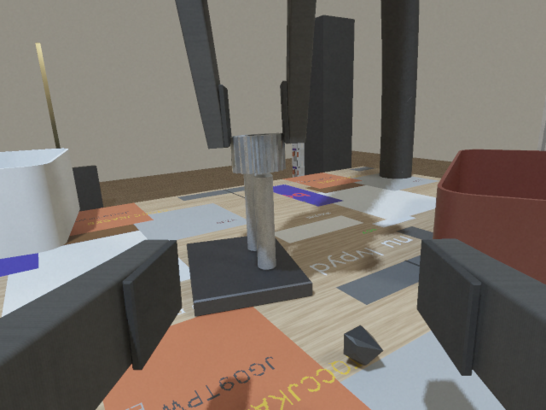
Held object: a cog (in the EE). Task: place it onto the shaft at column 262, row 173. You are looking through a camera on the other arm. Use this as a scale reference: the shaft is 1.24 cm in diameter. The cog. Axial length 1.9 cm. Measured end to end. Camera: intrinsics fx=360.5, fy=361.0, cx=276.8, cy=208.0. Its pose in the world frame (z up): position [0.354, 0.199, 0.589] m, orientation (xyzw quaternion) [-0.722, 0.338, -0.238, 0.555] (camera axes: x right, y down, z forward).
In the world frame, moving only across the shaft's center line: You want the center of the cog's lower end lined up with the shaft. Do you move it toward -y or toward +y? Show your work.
Move to the right ≈ 2.0 mm, along [0.70, -0.72, 0.00]
Move further from the camera ≈ 26.3 mm, along [0.72, 0.70, 0.00]
y: 2.0 × -0.72 + 26.3 × 0.7 = 17.0 mm
So: +y

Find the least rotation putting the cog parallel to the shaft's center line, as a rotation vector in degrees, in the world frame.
[2, 0, 0]

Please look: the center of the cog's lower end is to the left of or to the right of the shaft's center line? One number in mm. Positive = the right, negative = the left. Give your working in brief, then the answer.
Leading end at x=259, y=169, shaft at x=262, y=173
Gap along the axis ≈ 6.8 mm
Pushed straight on, it lands at x=259, y=181
Its miss has a component of 3.4 px to the left
Scale that way ≈ 1.67 px/mm
Offset = 3.4 / 1.67 = 2.0 mm
So: -2.0

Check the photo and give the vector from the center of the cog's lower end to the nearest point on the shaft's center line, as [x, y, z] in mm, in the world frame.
[20.3, 16.8, 0.0]

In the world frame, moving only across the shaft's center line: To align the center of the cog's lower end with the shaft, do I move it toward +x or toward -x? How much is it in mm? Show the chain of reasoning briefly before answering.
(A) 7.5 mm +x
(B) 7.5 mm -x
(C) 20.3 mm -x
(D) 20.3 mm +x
Move to the right ≈ 2.0 mm, along [0.70, -0.72, 0.00]
Move further from the camera ≈ 26.3 mm, along [0.72, 0.70, 0.00]
x: 2.0 × 0.7 + 26.3 × 0.72 = 20.3 mm
So: D

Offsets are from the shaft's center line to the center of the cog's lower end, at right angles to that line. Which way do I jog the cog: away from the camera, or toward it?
away

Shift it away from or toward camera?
Away

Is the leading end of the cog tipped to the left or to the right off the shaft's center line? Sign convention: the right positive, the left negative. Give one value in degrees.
1

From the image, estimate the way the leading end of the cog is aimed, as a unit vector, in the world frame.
[0.00, -0.04, -1.00]

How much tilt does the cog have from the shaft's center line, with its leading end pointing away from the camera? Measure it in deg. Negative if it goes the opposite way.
-2
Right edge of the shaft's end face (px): x=270, y=173
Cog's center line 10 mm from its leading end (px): x=258, y=151
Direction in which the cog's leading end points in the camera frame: [0.06, 0.97, 0.24]
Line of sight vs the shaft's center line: 80 deg
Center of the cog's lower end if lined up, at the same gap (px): x=262, y=162
